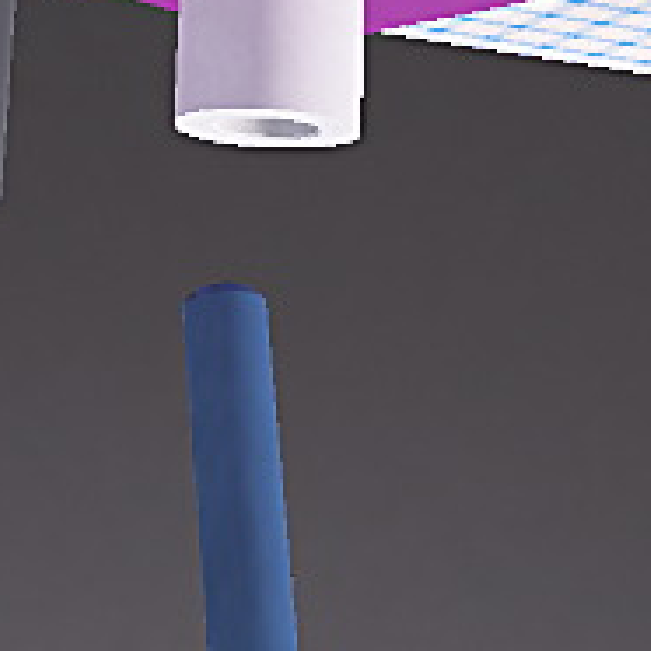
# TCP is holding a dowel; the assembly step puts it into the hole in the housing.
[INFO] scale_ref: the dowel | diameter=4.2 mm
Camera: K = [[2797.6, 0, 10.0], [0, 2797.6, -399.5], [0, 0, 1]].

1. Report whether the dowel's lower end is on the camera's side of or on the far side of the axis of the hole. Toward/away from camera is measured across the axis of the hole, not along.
camera's side
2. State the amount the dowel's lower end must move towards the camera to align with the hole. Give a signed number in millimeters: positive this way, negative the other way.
-4.8
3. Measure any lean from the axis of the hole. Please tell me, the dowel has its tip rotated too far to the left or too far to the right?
Too far to the left.
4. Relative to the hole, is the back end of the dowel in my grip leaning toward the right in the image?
Yes
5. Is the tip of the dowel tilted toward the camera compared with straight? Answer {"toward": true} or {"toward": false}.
{"toward": false}
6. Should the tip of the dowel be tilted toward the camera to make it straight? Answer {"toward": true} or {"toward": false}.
{"toward": true}
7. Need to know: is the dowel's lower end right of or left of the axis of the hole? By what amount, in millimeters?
left, 1.9 mm
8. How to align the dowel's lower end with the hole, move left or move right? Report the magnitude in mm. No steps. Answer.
right, 1.9 mm
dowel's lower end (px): (223, 291)
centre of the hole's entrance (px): (267, 128)
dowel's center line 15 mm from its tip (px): (248, 602)
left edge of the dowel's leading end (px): (193, 293)
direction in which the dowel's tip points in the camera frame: [-0.04, -0.86, 0.52]
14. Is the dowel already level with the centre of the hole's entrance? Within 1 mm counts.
no
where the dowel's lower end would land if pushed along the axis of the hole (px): (230, 107)
